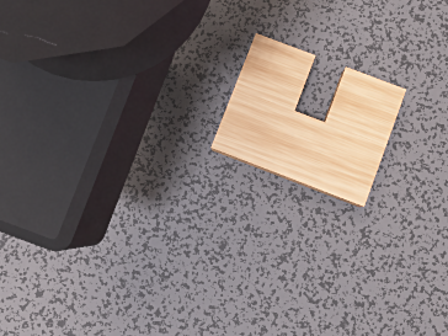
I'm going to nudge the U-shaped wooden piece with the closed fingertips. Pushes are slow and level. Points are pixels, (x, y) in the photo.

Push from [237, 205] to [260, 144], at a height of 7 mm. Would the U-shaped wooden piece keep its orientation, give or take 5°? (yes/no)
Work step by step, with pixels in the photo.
In the photo, it goes mostly up.
The center of mass is at [306, 123].
The push's line passes left of the center of mass.
Pushing up, left of the center of mass, turns it clockwise.
Answer: no
